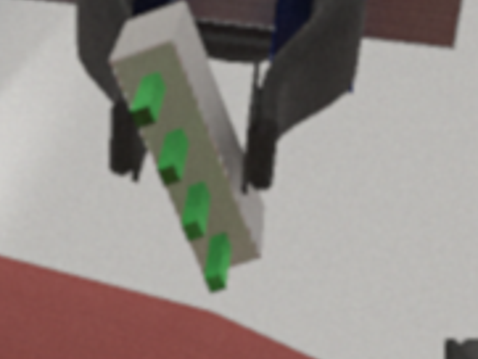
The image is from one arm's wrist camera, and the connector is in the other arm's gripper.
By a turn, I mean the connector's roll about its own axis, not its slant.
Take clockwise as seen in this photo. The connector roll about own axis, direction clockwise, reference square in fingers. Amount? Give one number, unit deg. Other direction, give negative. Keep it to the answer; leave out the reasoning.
-26
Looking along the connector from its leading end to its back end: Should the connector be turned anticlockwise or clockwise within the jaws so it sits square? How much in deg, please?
clockwise, 26°
